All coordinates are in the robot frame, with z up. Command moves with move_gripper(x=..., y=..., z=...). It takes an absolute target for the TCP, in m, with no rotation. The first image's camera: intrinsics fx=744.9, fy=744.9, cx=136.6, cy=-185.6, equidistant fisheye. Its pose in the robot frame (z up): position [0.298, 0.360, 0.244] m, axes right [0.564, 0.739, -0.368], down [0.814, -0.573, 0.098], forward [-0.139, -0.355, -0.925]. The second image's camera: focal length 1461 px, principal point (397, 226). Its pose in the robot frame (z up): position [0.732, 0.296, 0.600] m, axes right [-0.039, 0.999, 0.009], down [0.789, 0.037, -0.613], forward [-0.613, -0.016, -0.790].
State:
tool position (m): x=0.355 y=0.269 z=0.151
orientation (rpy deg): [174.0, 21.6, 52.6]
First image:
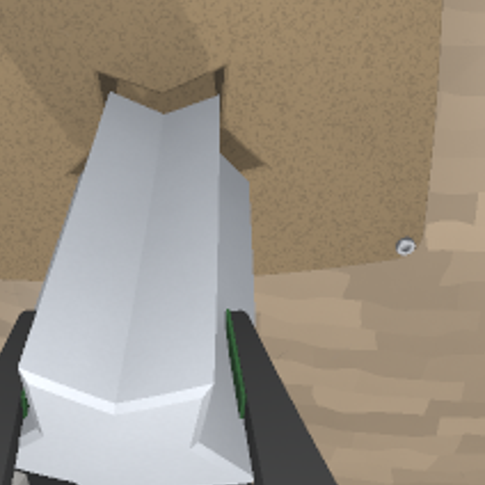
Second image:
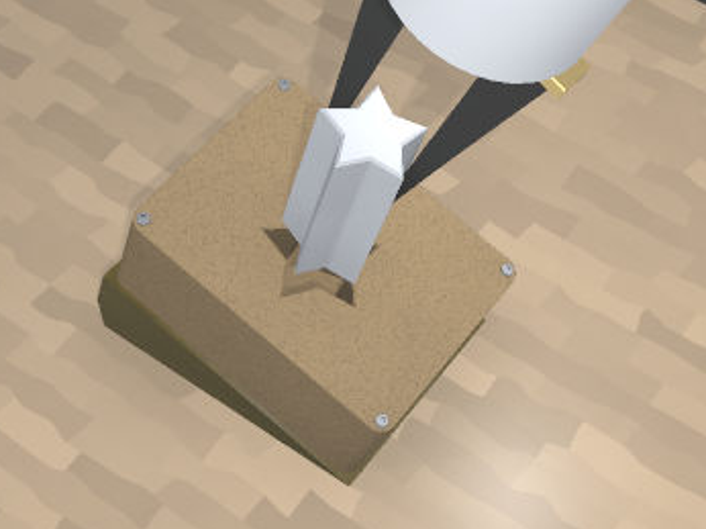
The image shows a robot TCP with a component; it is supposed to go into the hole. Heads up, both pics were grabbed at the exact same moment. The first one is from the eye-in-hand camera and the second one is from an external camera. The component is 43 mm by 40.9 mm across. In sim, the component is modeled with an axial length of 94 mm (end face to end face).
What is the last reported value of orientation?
[174.0, 21.6, 52.6]
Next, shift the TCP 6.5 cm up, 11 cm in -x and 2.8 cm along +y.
move_gripper(x=0.245, y=0.297, z=0.216)
